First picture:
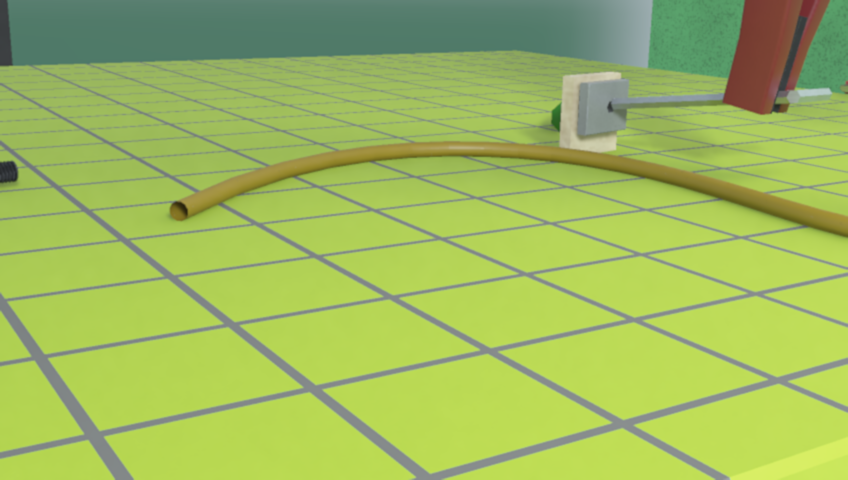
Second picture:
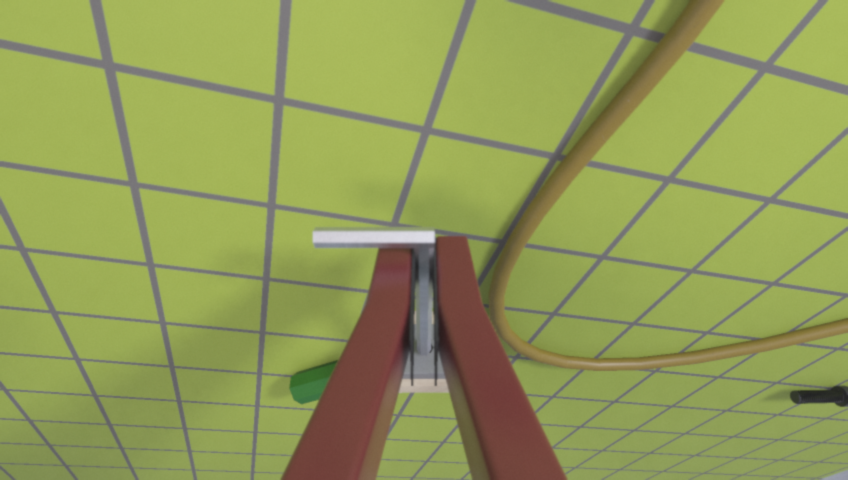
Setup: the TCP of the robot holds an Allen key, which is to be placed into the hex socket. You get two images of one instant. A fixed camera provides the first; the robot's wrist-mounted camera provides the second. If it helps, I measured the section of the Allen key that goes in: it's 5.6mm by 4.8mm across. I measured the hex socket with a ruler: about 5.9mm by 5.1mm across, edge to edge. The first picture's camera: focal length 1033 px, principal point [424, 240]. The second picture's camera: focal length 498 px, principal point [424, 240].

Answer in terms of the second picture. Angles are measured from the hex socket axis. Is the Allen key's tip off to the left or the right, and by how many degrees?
The right, 4°
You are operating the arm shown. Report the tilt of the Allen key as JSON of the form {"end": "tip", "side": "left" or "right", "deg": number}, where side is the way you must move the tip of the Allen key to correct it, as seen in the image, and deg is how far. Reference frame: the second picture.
{"end": "tip", "side": "left", "deg": 4}
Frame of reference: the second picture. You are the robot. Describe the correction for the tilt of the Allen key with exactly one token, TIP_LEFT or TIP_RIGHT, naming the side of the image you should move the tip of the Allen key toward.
TIP_LEFT
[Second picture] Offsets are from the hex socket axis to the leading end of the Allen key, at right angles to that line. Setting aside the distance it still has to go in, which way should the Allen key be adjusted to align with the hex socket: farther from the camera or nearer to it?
Farther
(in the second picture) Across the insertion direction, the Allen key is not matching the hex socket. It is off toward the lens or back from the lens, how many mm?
Toward the lens, 1.6 mm.
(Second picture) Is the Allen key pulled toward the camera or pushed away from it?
pulled
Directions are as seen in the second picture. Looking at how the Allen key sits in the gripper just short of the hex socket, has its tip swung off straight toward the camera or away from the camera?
Its tip has swung 9° away from the camera.
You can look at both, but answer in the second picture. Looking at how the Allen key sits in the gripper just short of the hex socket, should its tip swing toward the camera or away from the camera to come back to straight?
Its tip should swing 9° toward the camera.
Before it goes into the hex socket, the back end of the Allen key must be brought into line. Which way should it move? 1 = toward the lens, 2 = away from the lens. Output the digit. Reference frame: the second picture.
2
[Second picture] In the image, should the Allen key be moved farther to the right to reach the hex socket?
Yes
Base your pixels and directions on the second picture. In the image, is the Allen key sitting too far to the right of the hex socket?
No
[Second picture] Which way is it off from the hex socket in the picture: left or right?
Left
